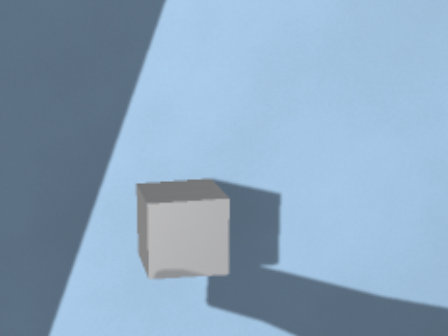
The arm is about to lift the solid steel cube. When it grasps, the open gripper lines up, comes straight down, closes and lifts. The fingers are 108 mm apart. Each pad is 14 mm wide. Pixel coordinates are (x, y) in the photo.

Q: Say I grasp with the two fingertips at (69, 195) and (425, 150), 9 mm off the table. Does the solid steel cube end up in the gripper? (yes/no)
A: no
